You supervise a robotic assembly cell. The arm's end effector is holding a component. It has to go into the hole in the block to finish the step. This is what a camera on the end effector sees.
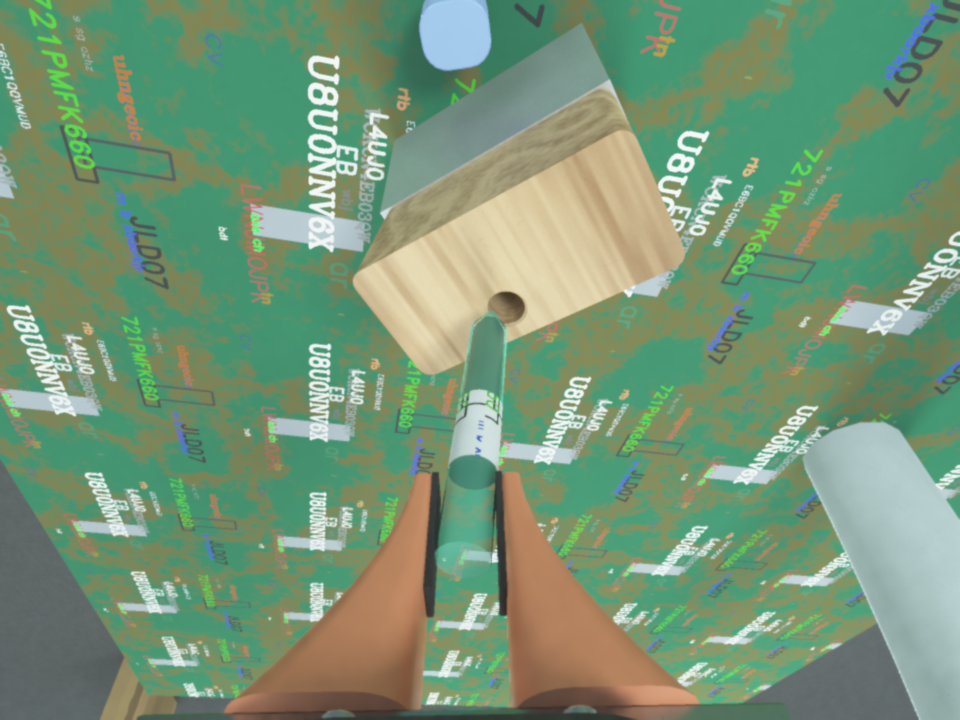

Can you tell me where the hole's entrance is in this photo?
[506, 309]

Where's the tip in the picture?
[490, 314]

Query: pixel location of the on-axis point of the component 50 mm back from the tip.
[480, 406]

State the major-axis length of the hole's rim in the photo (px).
38 px

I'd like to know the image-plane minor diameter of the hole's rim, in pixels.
32 px

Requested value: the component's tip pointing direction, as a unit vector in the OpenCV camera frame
[0.07, -0.57, 0.82]

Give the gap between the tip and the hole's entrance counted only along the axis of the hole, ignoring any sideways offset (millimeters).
2 mm

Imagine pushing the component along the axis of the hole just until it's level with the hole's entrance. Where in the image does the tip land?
[491, 311]

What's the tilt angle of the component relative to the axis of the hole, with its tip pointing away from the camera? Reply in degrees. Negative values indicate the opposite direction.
0

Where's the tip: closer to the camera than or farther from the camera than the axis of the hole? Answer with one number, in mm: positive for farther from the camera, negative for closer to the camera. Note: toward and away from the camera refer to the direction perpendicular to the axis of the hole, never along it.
2

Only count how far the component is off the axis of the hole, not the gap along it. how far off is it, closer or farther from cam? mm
farther, 2 mm
